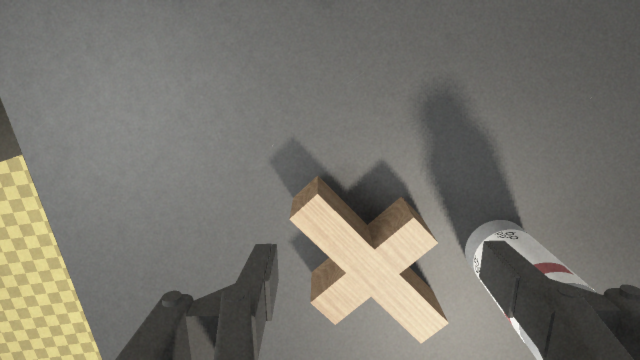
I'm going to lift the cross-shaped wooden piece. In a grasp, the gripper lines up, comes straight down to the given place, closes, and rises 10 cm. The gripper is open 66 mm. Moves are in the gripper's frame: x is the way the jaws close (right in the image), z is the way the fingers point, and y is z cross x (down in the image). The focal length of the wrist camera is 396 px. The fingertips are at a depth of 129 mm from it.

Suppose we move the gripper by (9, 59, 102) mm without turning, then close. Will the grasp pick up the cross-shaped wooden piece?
Yes.

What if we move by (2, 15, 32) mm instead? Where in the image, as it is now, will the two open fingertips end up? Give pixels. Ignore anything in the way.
(292, 254) and (452, 252)

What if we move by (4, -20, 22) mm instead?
(291, 182) and (472, 179)

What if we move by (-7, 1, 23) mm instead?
(264, 233) and (437, 231)

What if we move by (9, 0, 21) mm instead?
(307, 233) and (482, 231)

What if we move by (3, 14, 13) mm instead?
(291, 278) and (471, 276)

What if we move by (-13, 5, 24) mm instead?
(250, 243) and (420, 241)

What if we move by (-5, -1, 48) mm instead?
(277, 206) and (426, 204)
